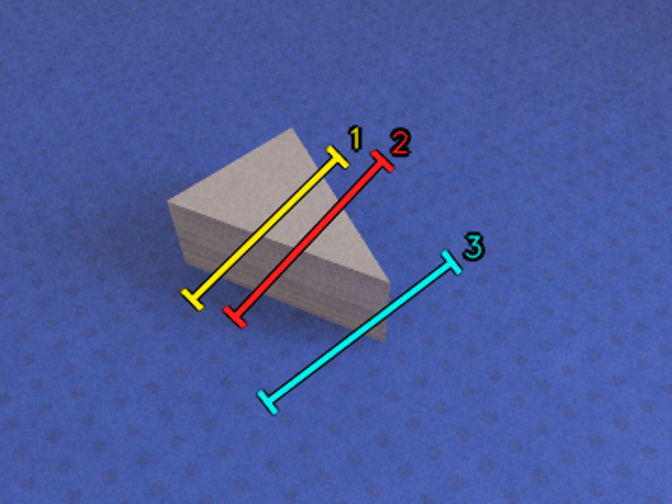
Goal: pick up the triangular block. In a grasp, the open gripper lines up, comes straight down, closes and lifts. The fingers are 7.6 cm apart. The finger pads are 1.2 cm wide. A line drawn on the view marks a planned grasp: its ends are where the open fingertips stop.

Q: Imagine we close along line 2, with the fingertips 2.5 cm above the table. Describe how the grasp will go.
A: It's held firmly, and lifts cleanly.
